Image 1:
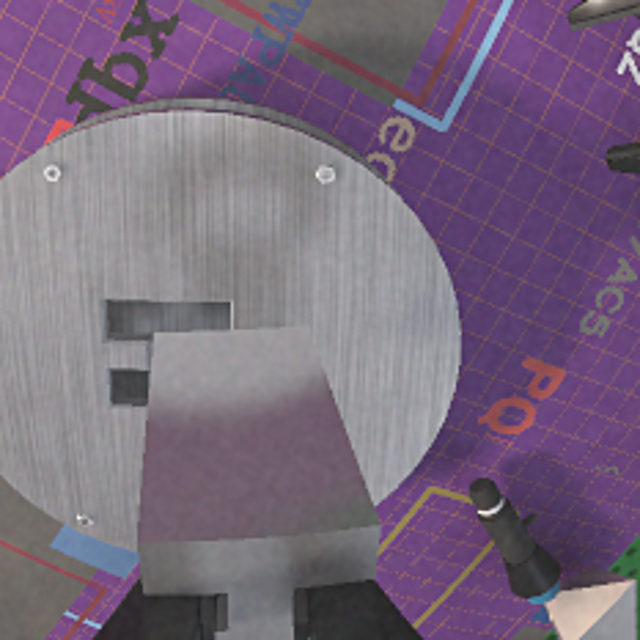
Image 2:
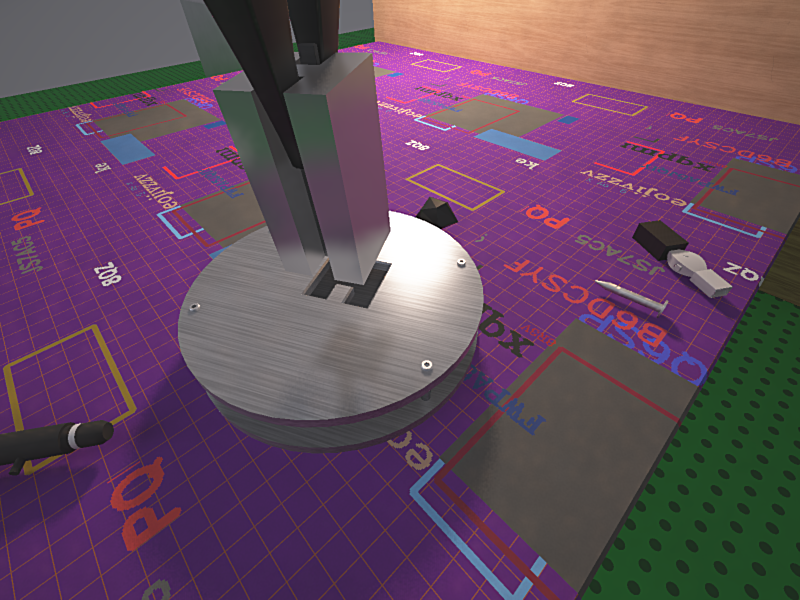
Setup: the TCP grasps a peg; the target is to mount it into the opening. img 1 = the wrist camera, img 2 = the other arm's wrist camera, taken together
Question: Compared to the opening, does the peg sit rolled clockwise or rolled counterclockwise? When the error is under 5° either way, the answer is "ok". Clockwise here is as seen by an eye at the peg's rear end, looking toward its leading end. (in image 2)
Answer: ok
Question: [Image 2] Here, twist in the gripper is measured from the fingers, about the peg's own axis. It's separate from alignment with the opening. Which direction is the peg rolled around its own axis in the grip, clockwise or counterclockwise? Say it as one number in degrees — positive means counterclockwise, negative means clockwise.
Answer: 0
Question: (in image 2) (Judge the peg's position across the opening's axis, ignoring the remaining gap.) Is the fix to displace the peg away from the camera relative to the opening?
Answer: Yes
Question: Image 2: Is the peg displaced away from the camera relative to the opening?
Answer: No
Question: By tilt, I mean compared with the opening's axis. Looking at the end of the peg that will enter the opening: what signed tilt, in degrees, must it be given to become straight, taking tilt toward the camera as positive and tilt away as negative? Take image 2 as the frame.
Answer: 3°
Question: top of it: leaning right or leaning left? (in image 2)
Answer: left
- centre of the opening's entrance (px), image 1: [168, 358]
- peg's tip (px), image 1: [233, 393]
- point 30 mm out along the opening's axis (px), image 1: [157, 409]
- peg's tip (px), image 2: [340, 250]
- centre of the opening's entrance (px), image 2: [348, 278]
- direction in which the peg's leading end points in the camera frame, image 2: [0.07, 0.67, 0.74]
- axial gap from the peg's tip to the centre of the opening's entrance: 36.2 mm
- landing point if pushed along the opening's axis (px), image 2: [349, 305]
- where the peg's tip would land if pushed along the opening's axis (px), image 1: [234, 332]
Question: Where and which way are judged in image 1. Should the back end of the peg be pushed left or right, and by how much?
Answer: Left, 4°
